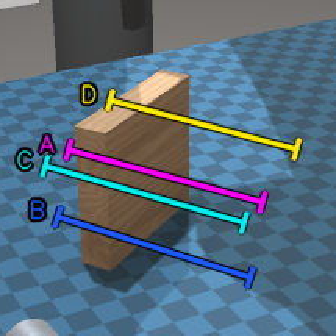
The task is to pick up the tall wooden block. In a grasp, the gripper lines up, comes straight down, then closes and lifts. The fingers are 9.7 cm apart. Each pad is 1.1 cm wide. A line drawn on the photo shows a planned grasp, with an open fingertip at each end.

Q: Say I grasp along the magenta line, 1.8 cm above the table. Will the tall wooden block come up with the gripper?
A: Yes.
